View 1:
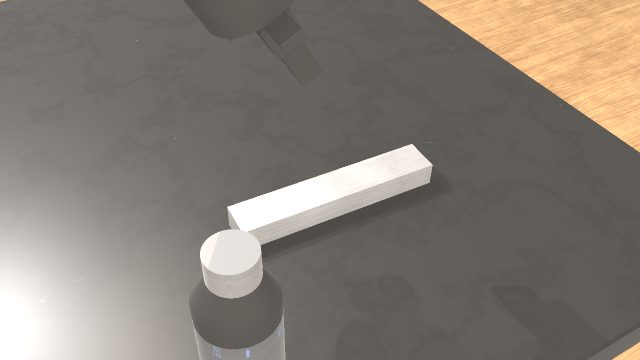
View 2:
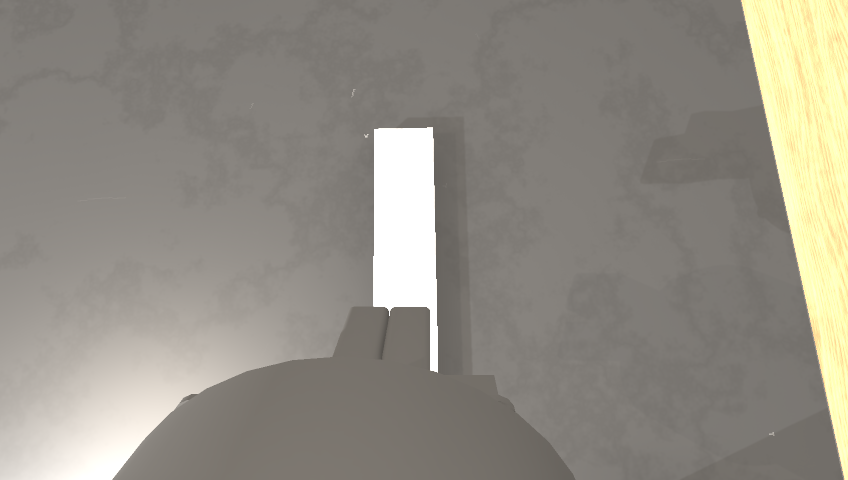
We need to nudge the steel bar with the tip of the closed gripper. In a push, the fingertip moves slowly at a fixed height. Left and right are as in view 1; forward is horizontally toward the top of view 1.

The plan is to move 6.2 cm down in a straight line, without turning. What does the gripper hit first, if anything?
Nothing

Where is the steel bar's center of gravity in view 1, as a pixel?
[333, 194]
